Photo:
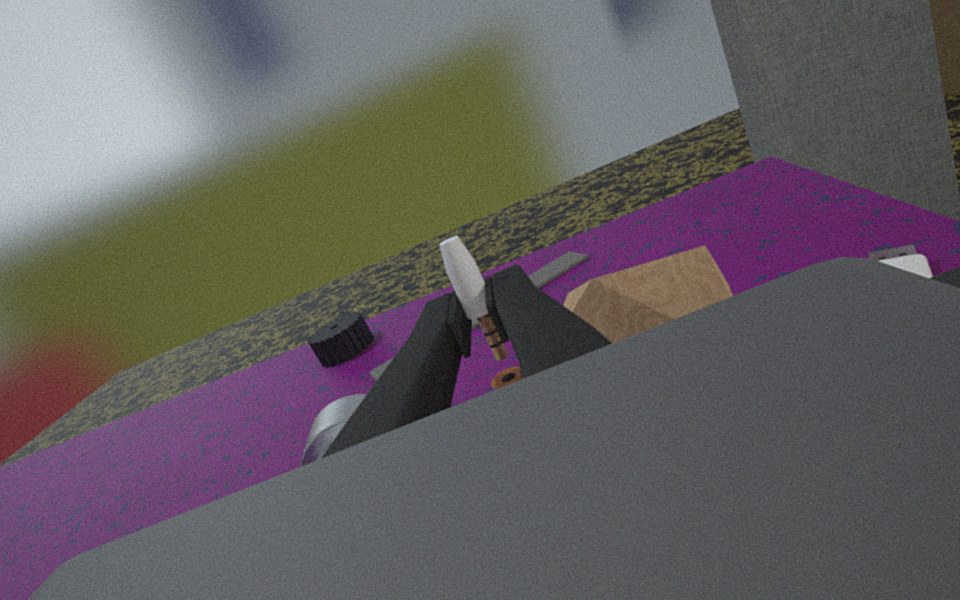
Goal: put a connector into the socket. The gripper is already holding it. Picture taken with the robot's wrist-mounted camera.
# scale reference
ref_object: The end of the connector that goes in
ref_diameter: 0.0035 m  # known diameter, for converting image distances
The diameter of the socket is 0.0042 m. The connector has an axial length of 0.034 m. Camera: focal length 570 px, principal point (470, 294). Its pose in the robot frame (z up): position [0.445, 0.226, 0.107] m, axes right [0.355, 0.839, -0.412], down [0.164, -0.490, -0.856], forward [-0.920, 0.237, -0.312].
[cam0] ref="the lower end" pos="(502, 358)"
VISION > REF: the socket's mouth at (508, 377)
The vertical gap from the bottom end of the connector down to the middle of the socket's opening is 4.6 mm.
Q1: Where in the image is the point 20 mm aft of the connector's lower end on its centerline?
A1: (471, 291)
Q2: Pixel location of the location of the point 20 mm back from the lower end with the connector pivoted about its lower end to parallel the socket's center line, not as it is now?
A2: (471, 292)
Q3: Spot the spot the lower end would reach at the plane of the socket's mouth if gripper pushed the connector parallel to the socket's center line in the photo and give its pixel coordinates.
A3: (509, 372)
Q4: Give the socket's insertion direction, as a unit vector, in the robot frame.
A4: [0.00, 0.00, -1.00]
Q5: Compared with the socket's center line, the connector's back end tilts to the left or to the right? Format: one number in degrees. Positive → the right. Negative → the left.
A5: 1
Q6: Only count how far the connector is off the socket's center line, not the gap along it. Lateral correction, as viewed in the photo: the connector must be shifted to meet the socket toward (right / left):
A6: Left
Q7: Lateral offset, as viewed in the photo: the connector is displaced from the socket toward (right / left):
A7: Right
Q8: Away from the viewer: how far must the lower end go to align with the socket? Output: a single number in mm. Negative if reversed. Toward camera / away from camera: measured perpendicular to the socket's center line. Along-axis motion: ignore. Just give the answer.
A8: -2.3
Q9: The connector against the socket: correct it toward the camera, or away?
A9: toward the camera
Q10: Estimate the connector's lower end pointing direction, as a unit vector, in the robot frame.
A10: [0.05, -0.03, -1.00]
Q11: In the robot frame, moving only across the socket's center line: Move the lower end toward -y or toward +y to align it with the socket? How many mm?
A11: 1.4 mm -y
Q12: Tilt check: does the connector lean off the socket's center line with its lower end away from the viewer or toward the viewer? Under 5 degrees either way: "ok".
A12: ok
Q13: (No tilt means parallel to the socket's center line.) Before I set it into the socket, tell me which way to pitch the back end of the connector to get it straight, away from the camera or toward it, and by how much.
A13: Toward the camera by 3°
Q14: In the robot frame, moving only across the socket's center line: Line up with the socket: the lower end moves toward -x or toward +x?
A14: +x
